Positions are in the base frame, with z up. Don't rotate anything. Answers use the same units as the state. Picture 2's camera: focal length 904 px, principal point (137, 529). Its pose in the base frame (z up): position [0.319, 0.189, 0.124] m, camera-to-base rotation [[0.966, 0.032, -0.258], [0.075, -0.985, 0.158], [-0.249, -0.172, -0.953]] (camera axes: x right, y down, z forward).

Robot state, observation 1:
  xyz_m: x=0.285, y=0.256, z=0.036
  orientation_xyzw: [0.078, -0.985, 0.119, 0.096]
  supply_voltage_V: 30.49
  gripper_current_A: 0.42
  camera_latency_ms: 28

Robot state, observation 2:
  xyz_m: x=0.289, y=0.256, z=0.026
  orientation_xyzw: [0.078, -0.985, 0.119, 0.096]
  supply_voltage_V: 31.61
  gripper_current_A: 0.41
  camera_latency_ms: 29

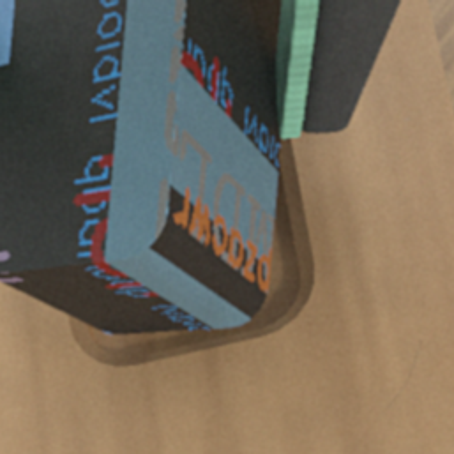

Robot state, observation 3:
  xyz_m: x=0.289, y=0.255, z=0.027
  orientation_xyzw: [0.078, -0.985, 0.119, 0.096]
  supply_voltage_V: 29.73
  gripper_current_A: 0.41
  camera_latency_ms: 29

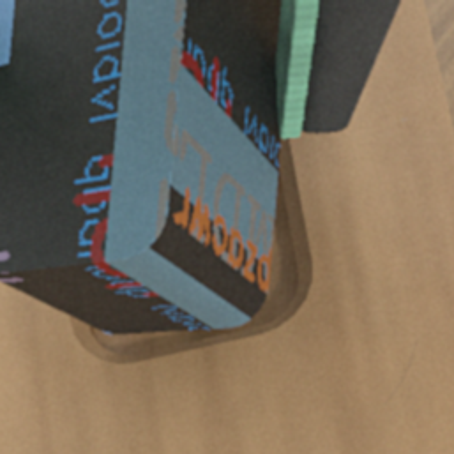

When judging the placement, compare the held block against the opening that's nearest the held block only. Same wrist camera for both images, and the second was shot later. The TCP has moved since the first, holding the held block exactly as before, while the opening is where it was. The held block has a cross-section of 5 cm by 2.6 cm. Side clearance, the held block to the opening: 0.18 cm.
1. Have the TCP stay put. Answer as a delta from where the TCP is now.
x=0.000, y=0.000, z=0.000
